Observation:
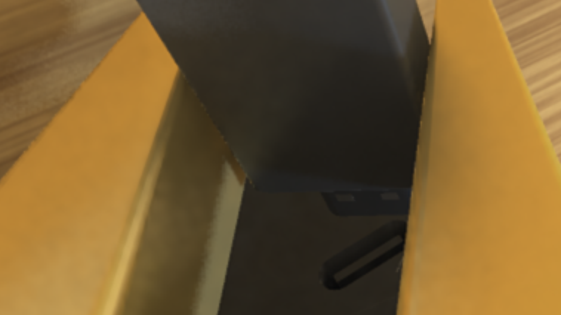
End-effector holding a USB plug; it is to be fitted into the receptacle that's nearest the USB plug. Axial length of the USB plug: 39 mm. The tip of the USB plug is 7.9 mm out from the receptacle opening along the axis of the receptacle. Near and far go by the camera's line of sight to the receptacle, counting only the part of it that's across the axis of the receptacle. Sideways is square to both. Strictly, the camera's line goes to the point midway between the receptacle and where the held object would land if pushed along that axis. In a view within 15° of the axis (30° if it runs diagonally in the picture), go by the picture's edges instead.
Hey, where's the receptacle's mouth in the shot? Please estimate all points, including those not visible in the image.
[366, 254]
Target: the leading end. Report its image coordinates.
[378, 203]
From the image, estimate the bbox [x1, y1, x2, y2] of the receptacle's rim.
[319, 220, 412, 290]
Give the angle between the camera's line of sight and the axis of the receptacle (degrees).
27
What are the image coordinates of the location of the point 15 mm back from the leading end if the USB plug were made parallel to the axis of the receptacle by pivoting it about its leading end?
[340, 111]
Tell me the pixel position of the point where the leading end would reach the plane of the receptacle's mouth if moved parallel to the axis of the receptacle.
[395, 242]
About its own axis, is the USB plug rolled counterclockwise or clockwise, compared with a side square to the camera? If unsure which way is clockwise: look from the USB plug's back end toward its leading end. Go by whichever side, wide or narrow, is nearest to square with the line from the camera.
Clockwise
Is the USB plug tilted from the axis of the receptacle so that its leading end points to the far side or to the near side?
Near side
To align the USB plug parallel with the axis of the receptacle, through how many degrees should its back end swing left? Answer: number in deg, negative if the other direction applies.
-1
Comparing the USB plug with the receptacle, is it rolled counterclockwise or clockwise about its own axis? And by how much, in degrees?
36 deg clockwise
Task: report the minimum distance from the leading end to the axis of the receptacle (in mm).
2.6
